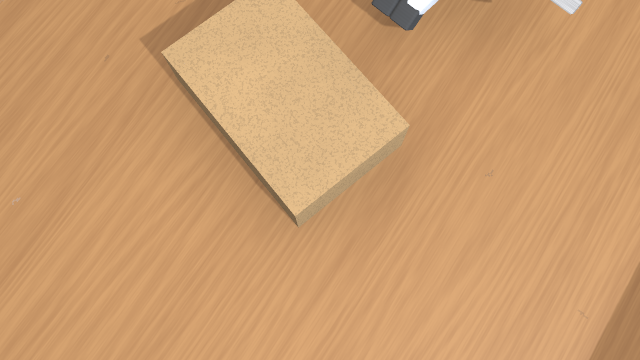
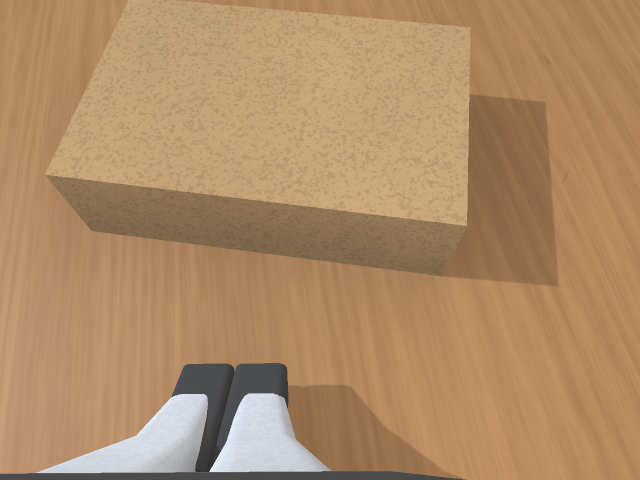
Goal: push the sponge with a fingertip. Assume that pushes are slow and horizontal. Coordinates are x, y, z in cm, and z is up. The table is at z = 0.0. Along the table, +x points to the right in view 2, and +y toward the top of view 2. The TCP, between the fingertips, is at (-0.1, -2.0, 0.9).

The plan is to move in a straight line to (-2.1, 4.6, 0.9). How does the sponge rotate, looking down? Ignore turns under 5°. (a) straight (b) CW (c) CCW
b
